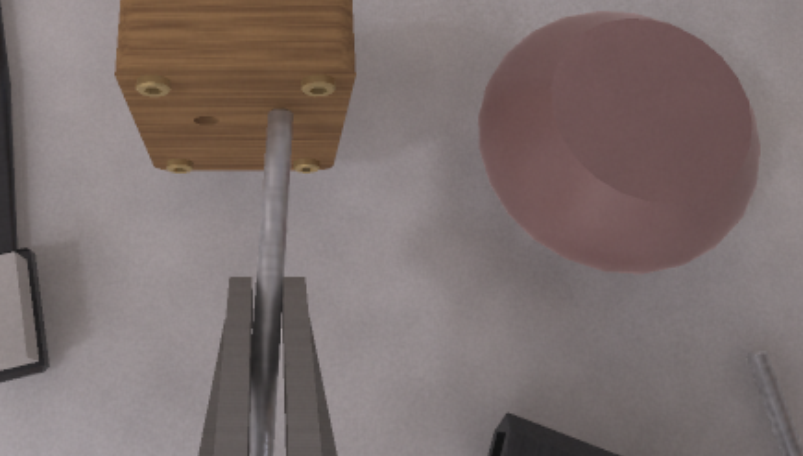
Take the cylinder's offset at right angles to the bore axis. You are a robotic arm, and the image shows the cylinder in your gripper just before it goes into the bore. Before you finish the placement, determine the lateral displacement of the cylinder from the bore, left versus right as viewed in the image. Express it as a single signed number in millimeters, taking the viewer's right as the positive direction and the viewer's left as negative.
+12.4 mm

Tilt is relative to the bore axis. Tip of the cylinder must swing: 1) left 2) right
1

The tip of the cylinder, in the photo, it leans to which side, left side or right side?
right

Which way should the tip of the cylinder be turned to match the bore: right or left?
Left

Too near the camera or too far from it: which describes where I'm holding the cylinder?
Too near the camera.

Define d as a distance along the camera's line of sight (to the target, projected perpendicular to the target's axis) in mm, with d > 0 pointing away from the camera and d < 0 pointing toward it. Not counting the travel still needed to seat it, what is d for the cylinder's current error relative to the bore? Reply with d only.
-6.9

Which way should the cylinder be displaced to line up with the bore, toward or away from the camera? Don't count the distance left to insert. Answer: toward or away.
away
